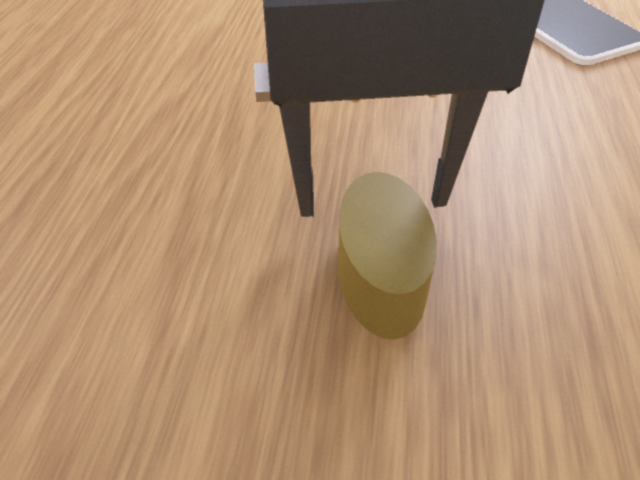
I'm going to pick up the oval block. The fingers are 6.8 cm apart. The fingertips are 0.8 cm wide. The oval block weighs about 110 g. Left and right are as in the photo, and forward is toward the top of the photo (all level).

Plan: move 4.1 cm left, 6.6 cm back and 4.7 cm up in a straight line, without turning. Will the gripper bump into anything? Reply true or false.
true
